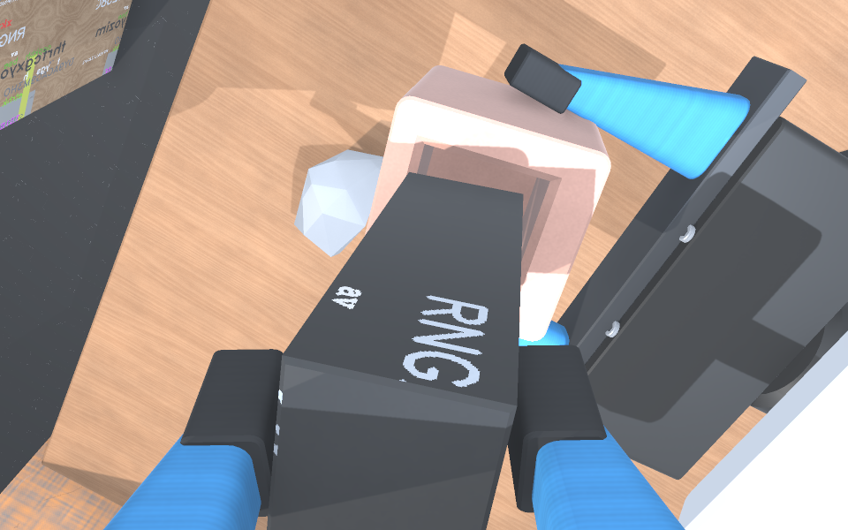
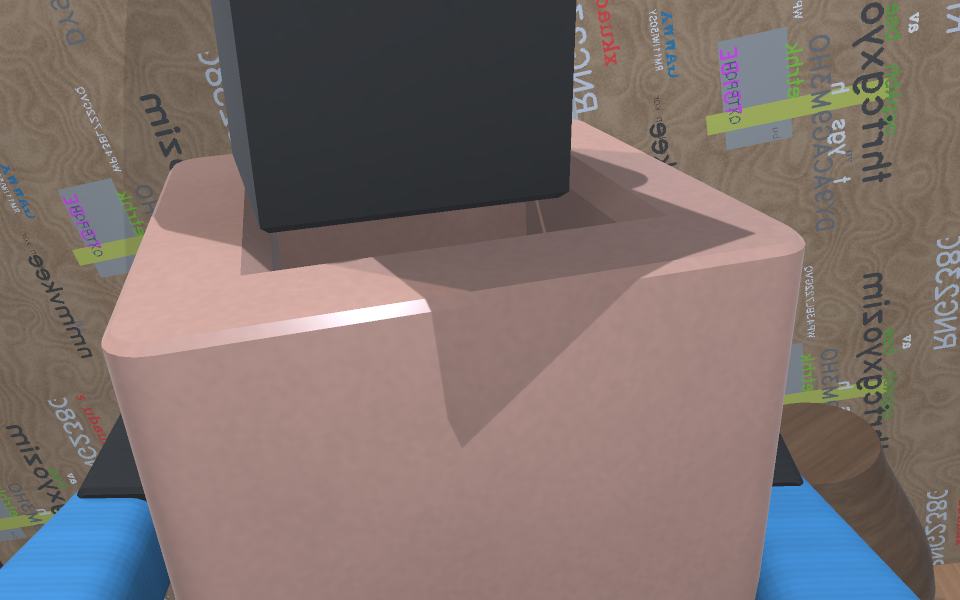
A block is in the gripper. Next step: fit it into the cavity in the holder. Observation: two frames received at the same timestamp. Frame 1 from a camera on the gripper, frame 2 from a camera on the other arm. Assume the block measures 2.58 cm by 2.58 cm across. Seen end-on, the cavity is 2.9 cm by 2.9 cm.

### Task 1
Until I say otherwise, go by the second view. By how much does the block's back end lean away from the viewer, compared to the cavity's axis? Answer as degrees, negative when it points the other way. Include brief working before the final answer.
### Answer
Leading end at [385, 177]
10 mm back along its center line: [378, 68]
If it were straight, that would be at [373, 69]
The difference has a component of 0.2 px away from the viewer
At about 1.58 px/mm, that's 0.2 / 1.58 = 0.1 mm
Its back end leans asin(0.1 / 10) = 1° that way, so its leading end points toward the viewer
Final answer: 1
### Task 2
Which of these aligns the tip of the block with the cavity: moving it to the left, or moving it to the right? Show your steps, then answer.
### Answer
Leading end at [385, 177], cavity at [424, 185]
Gap along the axis ≈ 0.7 mm
Pushed straight in, it lands at [385, 184]
Its miss has a component of 38.3 px to the left
Scale that way ≈ 10.58 px/mm
Offset = 38.3 / 10.58 = 3.6 mm
Final answer: Right
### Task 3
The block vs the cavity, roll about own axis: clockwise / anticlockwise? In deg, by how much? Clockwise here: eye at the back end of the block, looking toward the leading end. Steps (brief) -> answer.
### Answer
Across its leading end, its midline runs from [252, 191] to [504, 165]
Matched to the cavity, that would run from [251, 188] to [508, 168]
So it's rolled about 6° anticlockwise
Final answer: Anticlockwise, 6°
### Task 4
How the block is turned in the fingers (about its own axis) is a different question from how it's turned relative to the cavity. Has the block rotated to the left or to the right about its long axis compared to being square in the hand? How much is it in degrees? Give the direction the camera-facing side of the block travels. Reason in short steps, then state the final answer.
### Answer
Across its leading end, its midline runs from [252, 191] to [504, 165]
Square in the fingers, that would run from [256, 197] to [495, 160]
So it's rolled about 10° to the left
Final answer: Left, 10°
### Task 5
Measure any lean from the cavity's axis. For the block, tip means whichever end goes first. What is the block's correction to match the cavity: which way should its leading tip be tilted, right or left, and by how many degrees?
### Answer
Right, 2 degrees
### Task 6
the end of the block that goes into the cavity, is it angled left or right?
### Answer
left
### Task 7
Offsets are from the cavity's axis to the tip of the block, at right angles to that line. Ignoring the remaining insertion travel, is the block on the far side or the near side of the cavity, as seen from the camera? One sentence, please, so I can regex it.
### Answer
It is on the far side.
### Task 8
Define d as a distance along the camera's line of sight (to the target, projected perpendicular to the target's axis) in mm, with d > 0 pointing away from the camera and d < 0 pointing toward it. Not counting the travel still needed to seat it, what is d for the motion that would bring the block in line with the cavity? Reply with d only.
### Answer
-1.4
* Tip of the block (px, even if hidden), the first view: [456, 235]
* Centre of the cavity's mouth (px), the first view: [468, 224]
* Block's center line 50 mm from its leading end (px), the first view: [425, 335]
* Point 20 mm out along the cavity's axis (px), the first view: [459, 258]
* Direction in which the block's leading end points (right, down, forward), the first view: [0.14, -0.36, 0.92]
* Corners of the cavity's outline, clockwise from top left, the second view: [265, 166], [524, 137], [633, 211], [268, 261]
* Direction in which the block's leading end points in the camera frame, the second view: [0.01, 0.91, 0.41]
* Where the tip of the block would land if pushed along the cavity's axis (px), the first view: [456, 234]
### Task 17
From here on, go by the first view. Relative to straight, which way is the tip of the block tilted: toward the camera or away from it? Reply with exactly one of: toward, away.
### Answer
away
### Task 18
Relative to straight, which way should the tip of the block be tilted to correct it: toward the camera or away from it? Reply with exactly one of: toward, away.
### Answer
toward
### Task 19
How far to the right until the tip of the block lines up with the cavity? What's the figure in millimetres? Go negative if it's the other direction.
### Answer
2.0
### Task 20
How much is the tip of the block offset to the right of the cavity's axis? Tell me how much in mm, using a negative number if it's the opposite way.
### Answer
-2.0
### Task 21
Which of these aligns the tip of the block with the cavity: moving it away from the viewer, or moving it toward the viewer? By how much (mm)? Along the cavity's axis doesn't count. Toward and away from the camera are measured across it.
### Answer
Toward, 3.3 mm
